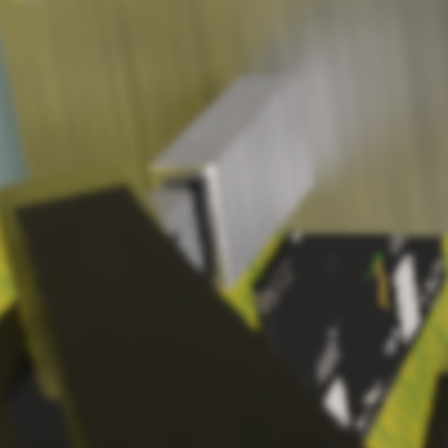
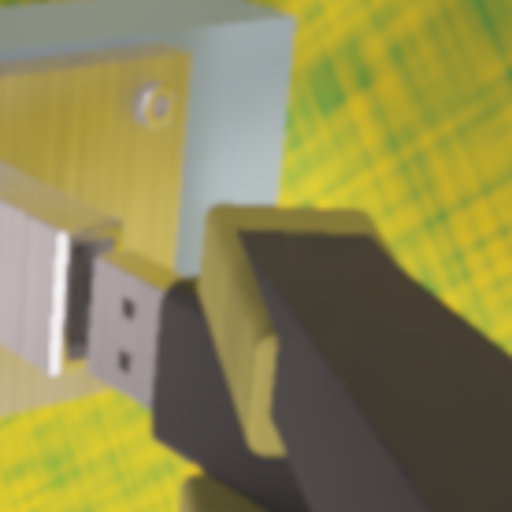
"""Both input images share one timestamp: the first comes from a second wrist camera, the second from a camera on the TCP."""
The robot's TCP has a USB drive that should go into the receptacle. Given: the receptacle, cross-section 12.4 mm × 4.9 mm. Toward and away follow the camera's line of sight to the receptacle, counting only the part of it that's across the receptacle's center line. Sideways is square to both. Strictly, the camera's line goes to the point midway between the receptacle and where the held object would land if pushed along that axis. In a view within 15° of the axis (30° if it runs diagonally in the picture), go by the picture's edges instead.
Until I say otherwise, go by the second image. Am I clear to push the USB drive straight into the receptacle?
Yes. It's lined up and straight, so guide it straight in.

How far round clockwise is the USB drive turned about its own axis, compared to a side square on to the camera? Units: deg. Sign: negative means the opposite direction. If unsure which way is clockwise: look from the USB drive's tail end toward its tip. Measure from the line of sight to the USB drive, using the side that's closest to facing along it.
-32.2
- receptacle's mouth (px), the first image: [189, 229]
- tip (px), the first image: [179, 239]
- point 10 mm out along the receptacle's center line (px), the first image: [155, 267]
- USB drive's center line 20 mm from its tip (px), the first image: [106, 321]
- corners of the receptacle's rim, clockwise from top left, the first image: [159, 178], [201, 178], [218, 279], [177, 277]
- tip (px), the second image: [108, 310]
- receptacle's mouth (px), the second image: [89, 300]
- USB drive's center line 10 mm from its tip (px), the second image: [175, 347]
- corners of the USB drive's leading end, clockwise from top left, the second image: [93, 255], [131, 247], [122, 363], [85, 372]
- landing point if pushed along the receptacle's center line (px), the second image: [89, 300]
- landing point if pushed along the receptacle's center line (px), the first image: [189, 228]

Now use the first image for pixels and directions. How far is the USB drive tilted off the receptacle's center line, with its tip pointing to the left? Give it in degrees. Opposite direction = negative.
-0.1
